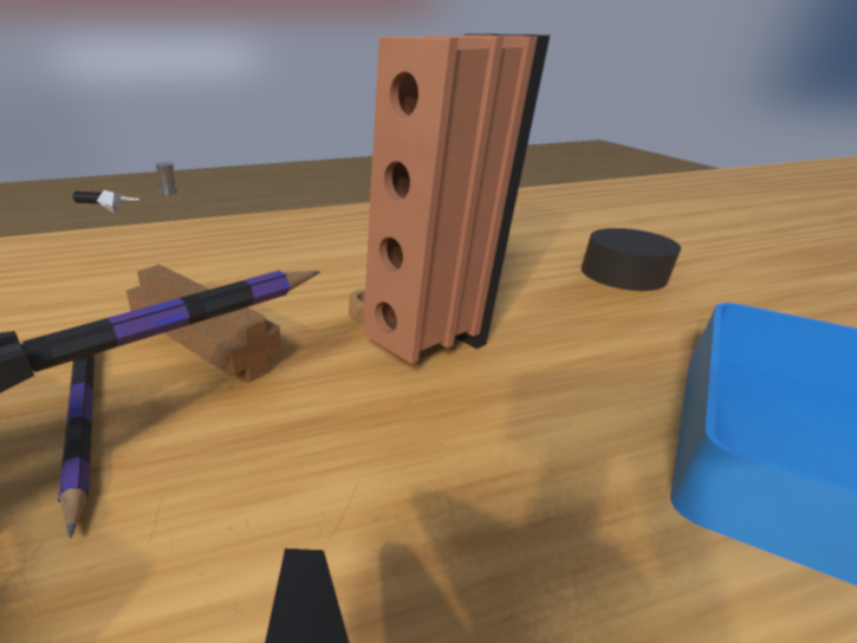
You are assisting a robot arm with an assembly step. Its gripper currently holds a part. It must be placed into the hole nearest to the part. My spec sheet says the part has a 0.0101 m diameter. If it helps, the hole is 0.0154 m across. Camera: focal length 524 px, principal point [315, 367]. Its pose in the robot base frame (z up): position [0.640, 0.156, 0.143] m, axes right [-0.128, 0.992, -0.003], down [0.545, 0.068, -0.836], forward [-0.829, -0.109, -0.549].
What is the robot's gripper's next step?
It's lined up and straight, so slide it straight in.
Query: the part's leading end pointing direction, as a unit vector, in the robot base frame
[-0.69, 0.73, 0.00]
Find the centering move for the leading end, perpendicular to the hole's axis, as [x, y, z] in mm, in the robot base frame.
[0.0, 0.0, -1.5]
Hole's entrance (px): [390, 254]
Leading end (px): [319, 272]
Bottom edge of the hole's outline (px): [395, 271]
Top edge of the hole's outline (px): [386, 237]
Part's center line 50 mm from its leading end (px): [206, 304]
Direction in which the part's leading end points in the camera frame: [0.81, -0.32, 0.49]
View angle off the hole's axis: 49 deg
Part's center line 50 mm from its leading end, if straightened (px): [206, 304]
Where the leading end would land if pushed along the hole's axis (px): [390, 251]
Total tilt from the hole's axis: 0 deg
